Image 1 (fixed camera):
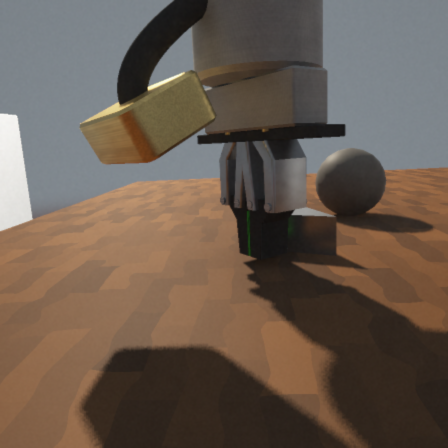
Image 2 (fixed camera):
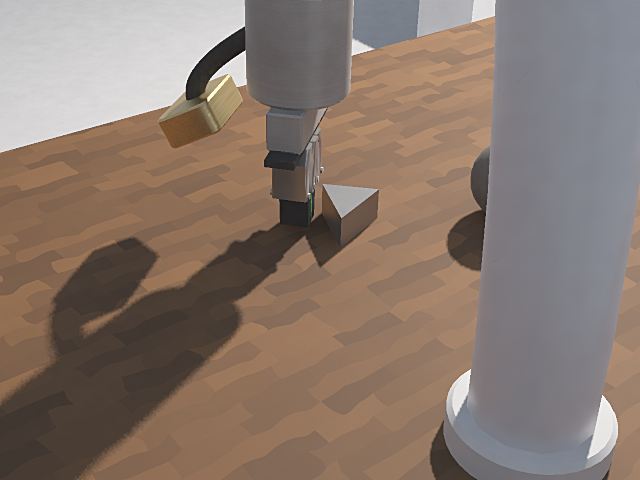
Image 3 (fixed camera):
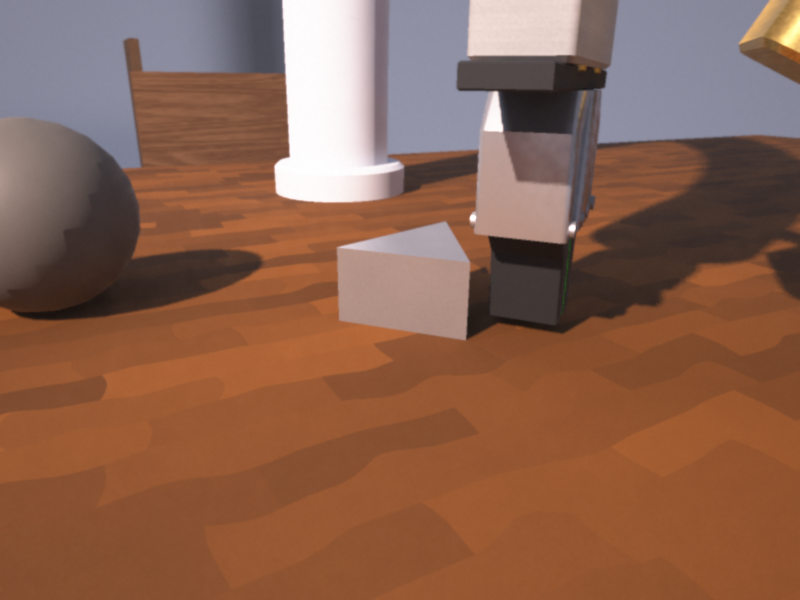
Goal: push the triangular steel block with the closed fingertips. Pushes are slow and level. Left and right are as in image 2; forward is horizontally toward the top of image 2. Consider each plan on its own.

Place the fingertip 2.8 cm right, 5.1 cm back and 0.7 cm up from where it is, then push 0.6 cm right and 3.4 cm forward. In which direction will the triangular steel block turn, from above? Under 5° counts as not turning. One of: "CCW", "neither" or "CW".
neither

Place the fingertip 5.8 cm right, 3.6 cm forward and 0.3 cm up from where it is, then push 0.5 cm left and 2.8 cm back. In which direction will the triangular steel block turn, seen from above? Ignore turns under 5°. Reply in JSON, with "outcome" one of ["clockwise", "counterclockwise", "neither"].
{"outcome": "clockwise"}

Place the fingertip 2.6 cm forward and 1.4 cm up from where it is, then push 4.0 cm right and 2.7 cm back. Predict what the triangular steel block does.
It slides, and turns clockwise by about 25° (seen from above).

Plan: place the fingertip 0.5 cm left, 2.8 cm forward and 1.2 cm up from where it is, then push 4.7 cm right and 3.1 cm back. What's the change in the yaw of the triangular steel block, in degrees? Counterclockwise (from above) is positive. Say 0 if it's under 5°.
-27

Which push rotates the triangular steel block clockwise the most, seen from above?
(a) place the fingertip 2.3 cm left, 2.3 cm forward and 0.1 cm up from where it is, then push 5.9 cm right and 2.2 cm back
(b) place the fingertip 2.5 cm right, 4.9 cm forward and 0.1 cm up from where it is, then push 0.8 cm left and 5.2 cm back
(a)

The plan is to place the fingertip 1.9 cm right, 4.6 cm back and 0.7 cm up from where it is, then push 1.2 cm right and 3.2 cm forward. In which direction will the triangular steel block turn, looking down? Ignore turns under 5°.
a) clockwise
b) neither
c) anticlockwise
c

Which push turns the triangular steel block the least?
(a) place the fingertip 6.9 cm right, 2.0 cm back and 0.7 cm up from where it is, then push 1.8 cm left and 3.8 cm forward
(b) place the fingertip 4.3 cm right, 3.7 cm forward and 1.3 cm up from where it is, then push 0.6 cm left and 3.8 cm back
(b)

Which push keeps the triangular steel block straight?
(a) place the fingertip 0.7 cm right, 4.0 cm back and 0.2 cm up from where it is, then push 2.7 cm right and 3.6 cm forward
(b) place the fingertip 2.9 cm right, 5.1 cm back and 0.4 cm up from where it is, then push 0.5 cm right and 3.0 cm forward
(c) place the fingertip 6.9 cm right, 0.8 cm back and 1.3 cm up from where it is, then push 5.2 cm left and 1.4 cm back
(b)
